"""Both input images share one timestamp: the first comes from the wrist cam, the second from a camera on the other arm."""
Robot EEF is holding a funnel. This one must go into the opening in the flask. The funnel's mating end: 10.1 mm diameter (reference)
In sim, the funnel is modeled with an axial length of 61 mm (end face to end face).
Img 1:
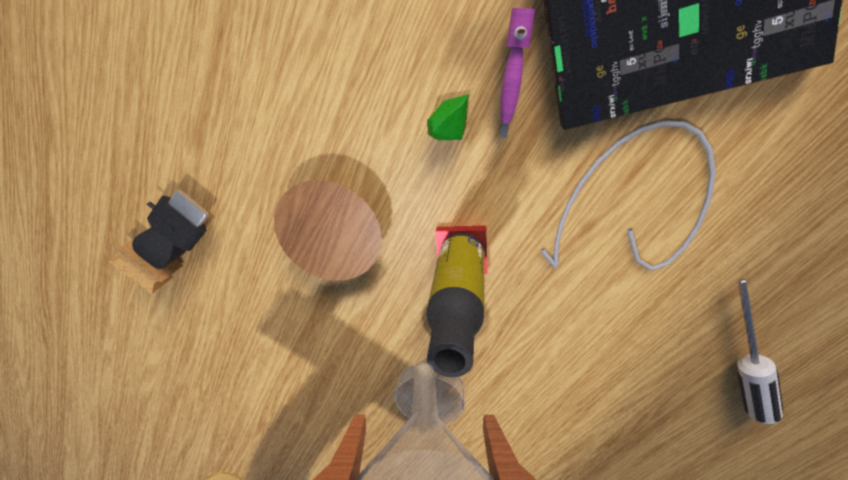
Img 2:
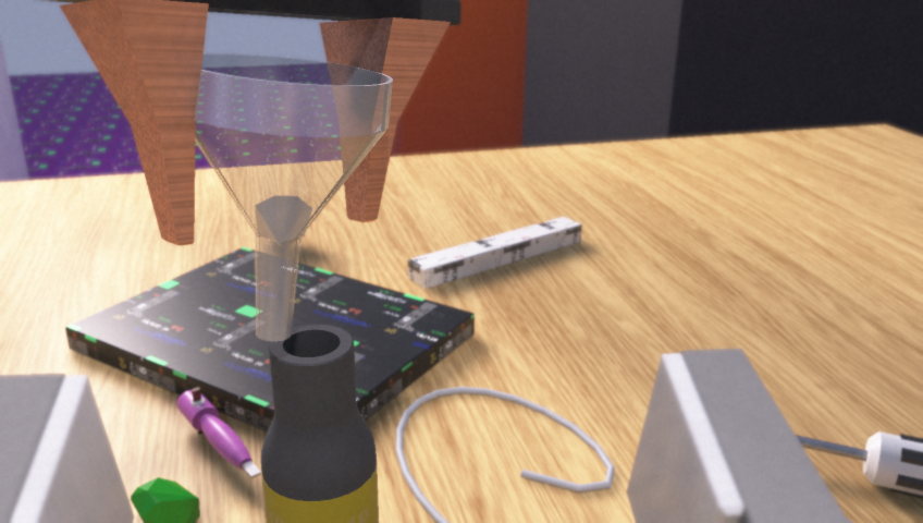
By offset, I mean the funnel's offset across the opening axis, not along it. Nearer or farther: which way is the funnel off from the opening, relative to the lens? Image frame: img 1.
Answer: Farther

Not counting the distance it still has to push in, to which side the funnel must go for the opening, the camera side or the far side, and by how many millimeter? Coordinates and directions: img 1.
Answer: To the camera side, 1 mm.

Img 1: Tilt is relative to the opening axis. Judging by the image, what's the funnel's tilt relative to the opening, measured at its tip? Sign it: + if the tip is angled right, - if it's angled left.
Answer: -8°

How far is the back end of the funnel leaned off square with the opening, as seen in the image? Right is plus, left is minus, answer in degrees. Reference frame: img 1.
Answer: 8°

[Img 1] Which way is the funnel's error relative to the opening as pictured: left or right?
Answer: Left
